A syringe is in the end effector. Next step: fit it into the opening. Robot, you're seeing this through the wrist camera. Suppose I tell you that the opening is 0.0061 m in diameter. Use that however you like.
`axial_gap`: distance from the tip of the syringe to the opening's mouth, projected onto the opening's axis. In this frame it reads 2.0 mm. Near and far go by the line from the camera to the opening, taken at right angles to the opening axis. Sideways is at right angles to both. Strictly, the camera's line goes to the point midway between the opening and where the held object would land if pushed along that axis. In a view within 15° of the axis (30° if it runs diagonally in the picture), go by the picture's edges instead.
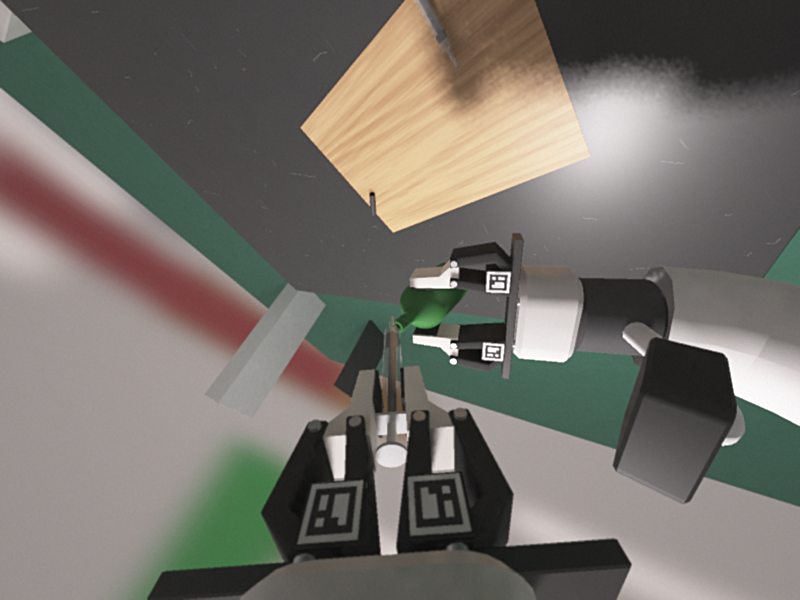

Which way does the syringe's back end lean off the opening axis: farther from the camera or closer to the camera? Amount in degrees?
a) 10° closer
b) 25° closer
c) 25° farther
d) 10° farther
b
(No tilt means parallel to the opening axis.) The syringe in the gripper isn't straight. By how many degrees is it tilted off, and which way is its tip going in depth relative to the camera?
25°, tip away from the camera
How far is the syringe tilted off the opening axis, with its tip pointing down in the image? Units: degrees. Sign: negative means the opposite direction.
-22
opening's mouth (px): x=397, y=327
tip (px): x=392, y=318
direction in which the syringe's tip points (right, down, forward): [-0.02, -0.42, 0.91]
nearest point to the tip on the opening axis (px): x=395, y=328
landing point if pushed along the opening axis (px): x=394, y=317
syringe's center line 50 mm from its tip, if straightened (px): x=346, y=355
